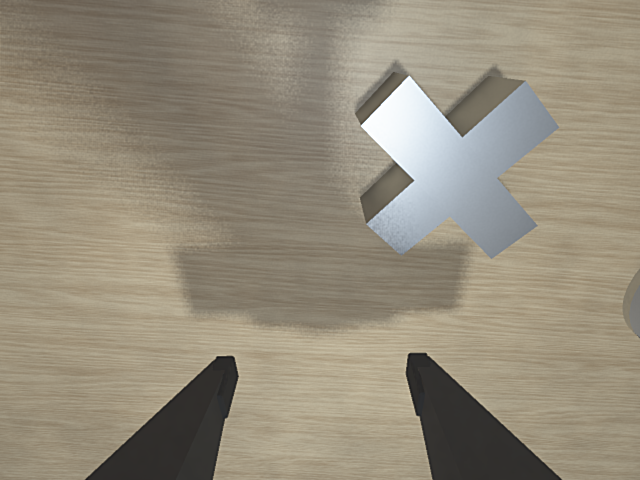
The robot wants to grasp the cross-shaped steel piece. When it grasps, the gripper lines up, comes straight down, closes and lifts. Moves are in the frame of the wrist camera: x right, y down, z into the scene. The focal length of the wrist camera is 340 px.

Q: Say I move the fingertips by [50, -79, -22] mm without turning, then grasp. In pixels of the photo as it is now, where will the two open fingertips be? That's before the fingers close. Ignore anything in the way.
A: [365, 165] and [569, 158]

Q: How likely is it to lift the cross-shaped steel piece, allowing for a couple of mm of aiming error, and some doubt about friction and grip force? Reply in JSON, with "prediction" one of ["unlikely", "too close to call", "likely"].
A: {"prediction": "unlikely"}

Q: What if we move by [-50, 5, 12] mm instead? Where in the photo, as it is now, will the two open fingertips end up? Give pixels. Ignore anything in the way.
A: [133, 366] and [288, 364]

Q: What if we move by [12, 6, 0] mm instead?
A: [265, 380] and [435, 377]

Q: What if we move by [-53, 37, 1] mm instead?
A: [111, 452] and [277, 451]
